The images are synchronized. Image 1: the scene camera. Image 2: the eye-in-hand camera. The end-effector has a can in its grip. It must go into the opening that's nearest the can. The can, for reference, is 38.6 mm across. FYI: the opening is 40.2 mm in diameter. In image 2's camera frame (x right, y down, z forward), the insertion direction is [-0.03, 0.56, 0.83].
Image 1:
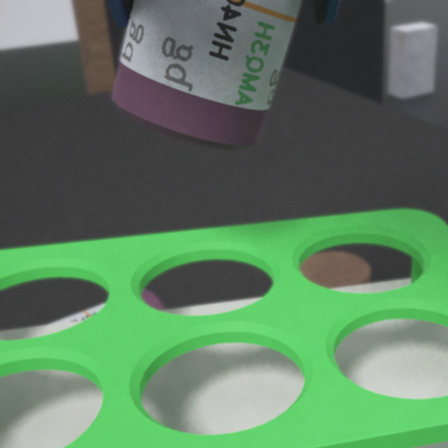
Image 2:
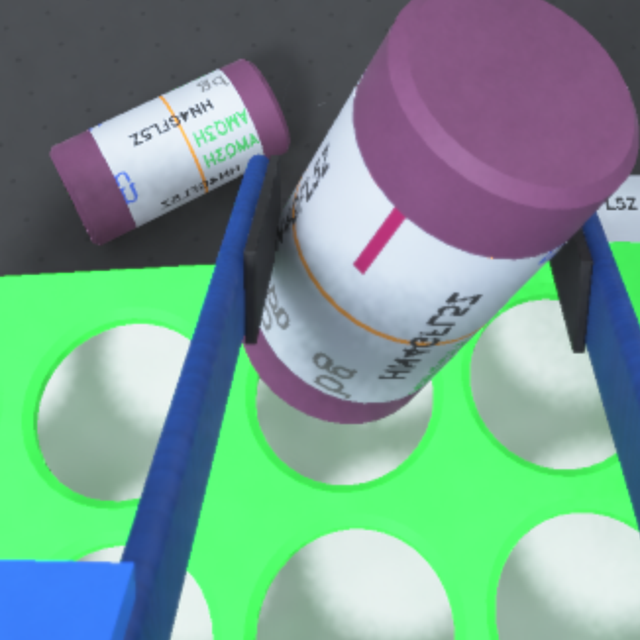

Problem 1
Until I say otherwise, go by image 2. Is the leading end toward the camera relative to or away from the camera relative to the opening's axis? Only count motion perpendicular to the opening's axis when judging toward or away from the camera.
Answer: toward

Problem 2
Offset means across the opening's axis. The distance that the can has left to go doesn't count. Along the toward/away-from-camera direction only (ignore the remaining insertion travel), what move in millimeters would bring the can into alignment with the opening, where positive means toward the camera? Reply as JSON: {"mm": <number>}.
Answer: {"mm": -3.0}

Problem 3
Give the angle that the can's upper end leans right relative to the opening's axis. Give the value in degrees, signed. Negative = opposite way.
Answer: 21.0

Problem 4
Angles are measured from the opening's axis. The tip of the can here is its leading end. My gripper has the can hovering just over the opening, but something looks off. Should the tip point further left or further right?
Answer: Further right.

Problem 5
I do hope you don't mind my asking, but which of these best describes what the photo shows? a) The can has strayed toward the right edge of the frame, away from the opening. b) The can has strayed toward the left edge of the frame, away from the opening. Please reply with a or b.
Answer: b

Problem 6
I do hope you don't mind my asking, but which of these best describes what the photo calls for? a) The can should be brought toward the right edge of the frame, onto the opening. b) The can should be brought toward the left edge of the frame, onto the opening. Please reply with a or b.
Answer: a

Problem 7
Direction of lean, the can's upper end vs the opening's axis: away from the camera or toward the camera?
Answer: away

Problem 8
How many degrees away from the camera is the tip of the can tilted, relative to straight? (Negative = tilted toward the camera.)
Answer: -5.1°
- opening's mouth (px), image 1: [206, 275]
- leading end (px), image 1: [185, 125]
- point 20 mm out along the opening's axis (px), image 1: [200, 215]
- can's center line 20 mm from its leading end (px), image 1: [205, 51]
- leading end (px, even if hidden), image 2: [334, 325]
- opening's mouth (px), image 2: [344, 388]
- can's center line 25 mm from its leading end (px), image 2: [384, 261]
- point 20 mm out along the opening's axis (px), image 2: [343, 358]
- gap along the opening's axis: 47.6 mm
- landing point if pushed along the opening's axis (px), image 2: [339, 402]
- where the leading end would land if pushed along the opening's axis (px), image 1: [203, 280]

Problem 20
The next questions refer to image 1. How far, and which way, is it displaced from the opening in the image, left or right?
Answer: 1.2 mm left

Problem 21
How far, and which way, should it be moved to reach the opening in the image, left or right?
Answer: 1.2 mm right

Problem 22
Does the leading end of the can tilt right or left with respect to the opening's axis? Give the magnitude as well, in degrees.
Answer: 20.8° left

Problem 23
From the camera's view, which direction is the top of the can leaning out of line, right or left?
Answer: Right
